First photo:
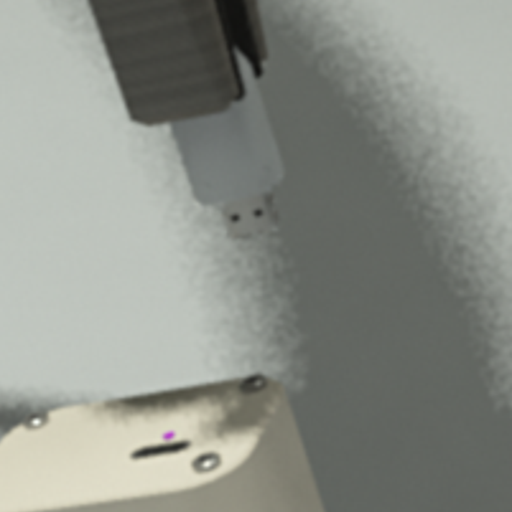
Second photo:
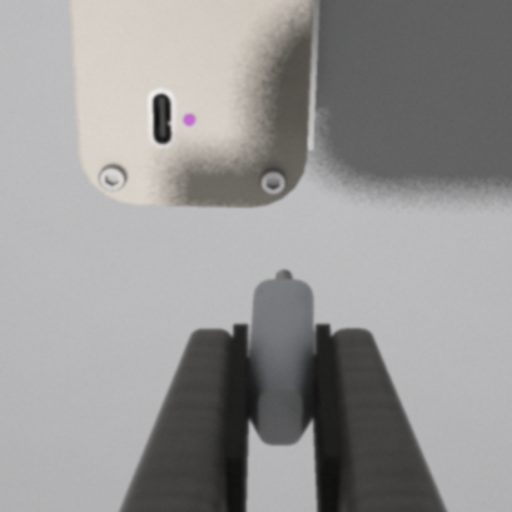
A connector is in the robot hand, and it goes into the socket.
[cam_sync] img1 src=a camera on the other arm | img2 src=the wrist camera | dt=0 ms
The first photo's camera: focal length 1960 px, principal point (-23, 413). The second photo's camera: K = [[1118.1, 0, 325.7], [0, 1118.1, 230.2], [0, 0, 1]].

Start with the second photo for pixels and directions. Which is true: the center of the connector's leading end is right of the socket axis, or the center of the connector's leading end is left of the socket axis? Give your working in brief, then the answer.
Leading end at (284, 293), socket at (162, 118)
Gap along the axis ≈ 24.4 mm
Pushed straight in, it lands at (282, 219)
Its miss has a component of 129.4 px right
Scale that way ≈ 6.15 px/mm
Offset = 129.4 / 6.15 = 21.0 mm
Answer: Right
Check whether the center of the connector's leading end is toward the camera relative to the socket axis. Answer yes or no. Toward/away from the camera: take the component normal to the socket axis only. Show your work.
The second photo: leading end at (284, 293), socket at (162, 118)
The first photo: leading end at (255, 232), socket at (160, 449)
Let g be the gap along the axis, d the offset away from the second photo's camera, and s the offset to the right in the second photo
s ≈ 21.0 mm
In the second photo it looks 20.6 mm out along the axis: 0.37 g + 0.92 d - 0.14 s = 20.6
In the first photo it looks 26.4 mm out along the axis: 0.93 g - 0.19 d + 0.33 s = 26.4
Solving: g = 24.2 mm, d = 15.9 mm
Answer: No
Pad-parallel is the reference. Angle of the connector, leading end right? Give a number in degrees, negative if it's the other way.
1
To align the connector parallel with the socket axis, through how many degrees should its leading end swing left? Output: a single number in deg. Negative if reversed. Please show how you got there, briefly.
Leading end at (284, 293)
30 mm back along its center line: (280, 414)
If it were straight, that would be at (286, 414)
The difference has a component of 5.9 px left
At about 8.04 px/mm, that's 5.9 / 8.04 = 0.7 mm
Its tail end leans asin(0.7 / 30) = 1° that way, so its leading end points right
Answer: 1
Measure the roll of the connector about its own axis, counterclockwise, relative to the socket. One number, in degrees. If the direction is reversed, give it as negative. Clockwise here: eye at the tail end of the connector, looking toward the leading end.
1
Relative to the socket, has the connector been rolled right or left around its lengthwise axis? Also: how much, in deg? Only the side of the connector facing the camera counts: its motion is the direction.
1° left
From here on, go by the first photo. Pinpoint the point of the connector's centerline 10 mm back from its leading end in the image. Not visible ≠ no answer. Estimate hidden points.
(235, 171)
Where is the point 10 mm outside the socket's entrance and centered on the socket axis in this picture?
(139, 391)
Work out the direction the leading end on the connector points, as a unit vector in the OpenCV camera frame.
[0.35, 0.87, 0.35]
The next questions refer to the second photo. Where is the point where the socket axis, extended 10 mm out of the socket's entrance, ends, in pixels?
(156, 143)
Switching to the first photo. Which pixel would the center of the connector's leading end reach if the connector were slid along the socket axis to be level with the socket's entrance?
(301, 375)
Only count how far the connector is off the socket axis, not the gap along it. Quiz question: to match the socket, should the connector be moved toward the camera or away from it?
Toward it
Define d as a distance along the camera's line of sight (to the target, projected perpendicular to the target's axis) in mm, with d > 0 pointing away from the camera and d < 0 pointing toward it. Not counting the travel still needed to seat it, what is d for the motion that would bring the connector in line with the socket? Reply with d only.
-11.2
